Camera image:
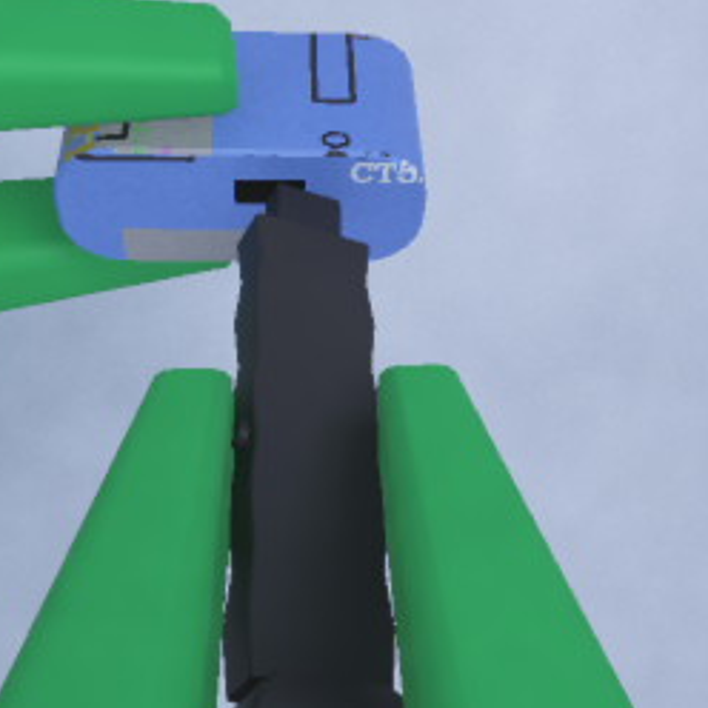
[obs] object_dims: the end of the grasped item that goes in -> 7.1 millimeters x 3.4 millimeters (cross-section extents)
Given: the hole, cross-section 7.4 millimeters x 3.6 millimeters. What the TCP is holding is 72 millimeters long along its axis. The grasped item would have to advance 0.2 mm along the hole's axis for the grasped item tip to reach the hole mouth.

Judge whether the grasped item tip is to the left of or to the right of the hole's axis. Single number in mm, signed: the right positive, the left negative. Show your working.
Leading end at [302, 201], hole at [269, 191]
Gap along the axis ≈ 0.2 mm
Pushed straight in, it lands at [302, 200]
Its miss has a component of 33.0 px to the right
Scale that way ≈ 9.49 px/mm
Offset = 33.0 / 9.49 = 3.5 mm
So: 3.5
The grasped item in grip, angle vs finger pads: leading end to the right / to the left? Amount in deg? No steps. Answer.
0°
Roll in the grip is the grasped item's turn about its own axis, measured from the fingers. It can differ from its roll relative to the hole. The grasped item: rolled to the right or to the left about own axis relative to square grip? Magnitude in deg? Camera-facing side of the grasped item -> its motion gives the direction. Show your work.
Across its leading end, its midline runs from [271, 191] to [333, 210]
Square in the fingers, that would run from [268, 201] to [336, 200]
So it's rolled about 25° to the right
So: 25° right
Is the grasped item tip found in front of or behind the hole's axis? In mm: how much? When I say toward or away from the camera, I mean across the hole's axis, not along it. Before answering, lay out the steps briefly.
Leading end at [302, 201], hole at [269, 191]
Gap along the axis ≈ 0.2 mm
Pushed straight in, it lands at [302, 200]
Its miss has a component of 8.3 px away from the viewer
Scale that way ≈ 6.53 px/mm
Offset = 8.3 / 6.53 = 1.3 mm
So: 1.3 mm behind
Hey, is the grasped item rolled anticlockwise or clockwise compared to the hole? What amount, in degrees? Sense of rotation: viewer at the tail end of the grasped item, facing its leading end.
23° clockwise
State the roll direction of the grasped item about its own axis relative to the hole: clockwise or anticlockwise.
Clockwise
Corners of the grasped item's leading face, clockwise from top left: [278, 181], [340, 200], [326, 220], [265, 202]
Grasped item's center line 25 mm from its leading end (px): [305, 403]
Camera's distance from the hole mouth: 12.0 cm
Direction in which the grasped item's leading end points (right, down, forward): [-0.02, -0.71, 0.70]
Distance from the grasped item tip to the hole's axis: 3.7 mm
